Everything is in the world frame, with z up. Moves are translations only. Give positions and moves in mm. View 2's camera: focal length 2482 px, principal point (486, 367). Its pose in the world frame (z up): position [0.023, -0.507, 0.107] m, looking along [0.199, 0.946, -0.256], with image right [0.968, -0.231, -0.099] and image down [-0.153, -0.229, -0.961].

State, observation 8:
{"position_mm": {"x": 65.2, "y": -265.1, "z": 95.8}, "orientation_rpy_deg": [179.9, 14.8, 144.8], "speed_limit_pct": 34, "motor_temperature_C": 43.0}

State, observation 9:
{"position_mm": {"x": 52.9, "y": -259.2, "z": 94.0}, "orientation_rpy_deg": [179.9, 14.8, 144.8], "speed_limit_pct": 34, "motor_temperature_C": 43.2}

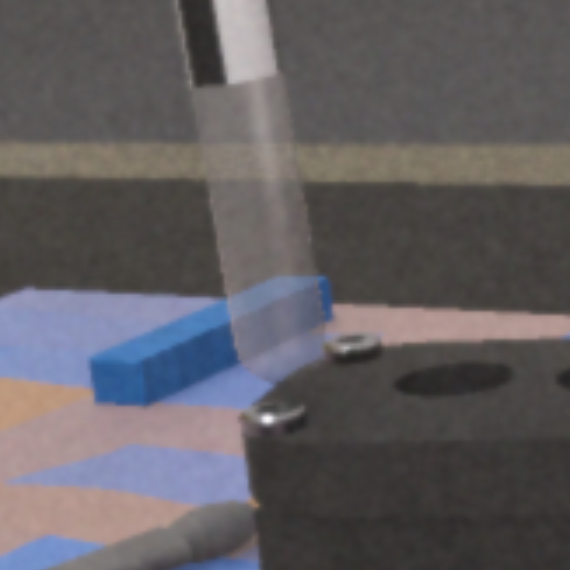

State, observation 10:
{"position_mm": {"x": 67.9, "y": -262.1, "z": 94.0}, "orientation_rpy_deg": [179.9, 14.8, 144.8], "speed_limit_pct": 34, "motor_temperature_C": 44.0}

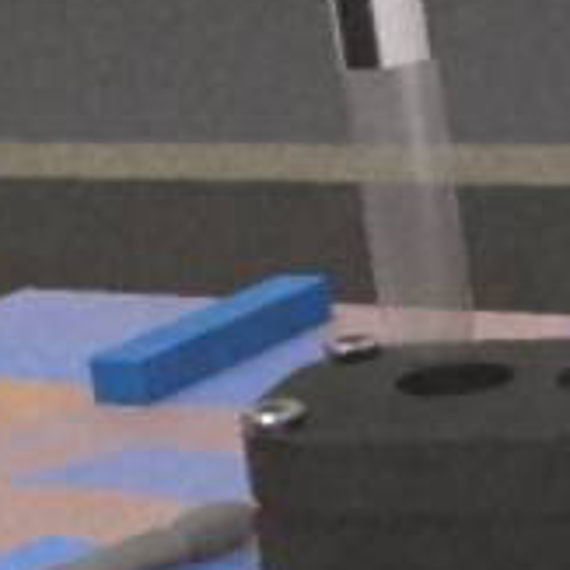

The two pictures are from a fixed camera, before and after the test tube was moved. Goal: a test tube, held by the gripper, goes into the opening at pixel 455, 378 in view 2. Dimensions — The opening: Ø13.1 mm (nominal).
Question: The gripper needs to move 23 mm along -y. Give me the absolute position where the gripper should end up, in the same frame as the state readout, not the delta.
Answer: {"x": 67.9, "y": -285.1, "z": 94.0}
